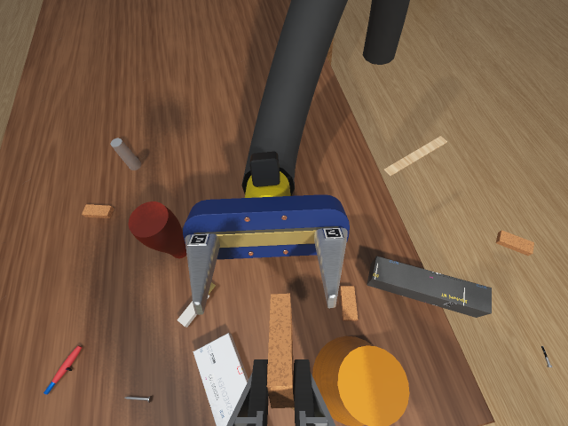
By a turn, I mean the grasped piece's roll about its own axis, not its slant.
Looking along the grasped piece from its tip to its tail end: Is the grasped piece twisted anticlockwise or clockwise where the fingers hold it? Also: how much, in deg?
clockwise, 4°
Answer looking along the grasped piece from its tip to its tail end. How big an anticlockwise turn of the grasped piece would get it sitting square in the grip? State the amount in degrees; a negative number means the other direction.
4
